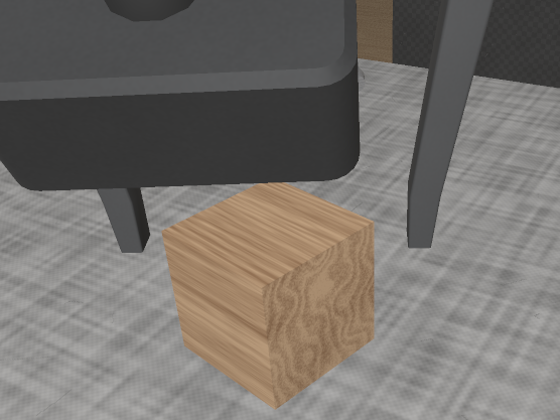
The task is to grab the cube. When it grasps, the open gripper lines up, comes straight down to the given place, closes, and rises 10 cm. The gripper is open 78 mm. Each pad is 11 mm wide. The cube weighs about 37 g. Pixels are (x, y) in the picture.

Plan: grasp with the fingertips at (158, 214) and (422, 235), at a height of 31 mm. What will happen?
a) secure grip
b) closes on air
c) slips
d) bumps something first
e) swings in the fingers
c
